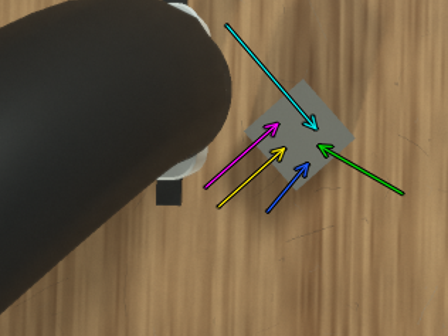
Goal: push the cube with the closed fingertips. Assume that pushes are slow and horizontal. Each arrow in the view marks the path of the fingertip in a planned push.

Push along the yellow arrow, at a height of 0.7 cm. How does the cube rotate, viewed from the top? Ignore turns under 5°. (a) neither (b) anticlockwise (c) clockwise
a
